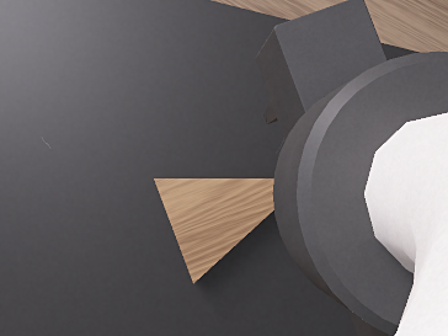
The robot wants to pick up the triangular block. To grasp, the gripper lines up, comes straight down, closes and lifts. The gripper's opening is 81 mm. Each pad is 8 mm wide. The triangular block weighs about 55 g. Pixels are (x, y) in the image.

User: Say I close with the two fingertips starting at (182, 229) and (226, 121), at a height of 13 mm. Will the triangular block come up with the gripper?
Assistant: No
